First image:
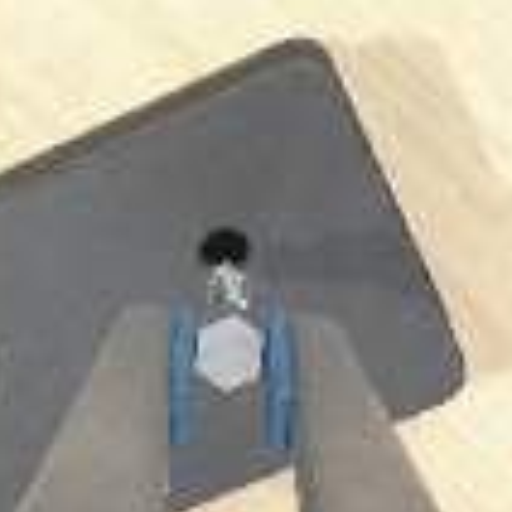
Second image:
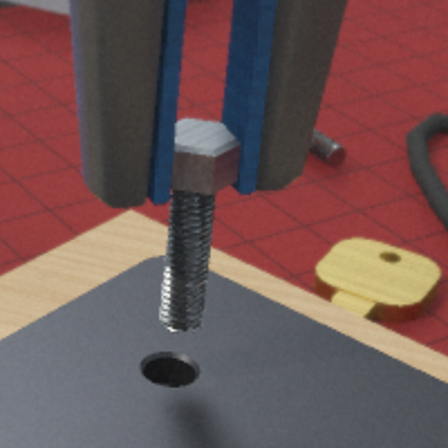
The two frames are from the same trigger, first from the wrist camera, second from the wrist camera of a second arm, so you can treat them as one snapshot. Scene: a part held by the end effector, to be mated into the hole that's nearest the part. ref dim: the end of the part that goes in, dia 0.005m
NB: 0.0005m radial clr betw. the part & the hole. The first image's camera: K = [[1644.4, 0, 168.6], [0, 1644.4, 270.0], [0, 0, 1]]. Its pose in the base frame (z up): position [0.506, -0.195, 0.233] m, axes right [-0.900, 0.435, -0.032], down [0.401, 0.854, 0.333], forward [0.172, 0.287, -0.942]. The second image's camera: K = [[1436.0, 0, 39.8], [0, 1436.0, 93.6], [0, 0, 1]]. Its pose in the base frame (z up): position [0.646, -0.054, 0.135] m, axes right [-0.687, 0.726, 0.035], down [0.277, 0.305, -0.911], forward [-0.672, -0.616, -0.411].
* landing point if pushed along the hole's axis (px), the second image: (176, 374)

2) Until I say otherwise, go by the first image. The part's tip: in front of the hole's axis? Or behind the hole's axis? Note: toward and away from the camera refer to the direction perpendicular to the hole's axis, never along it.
behind

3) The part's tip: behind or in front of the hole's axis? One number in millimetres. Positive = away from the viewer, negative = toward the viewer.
1.2
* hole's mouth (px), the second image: (169, 369)

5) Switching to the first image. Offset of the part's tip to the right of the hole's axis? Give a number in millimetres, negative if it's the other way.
0.3
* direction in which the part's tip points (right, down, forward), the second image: [-0.04, 0.91, 0.41]
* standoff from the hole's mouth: 7.0 mm
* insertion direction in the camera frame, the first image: [0.03, -0.33, 0.94]
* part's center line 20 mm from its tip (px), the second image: (196, 163)
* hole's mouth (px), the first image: (225, 253)
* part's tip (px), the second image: (181, 322)
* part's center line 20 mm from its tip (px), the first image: (228, 343)
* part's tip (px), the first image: (227, 281)
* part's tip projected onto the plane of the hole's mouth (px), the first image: (227, 262)
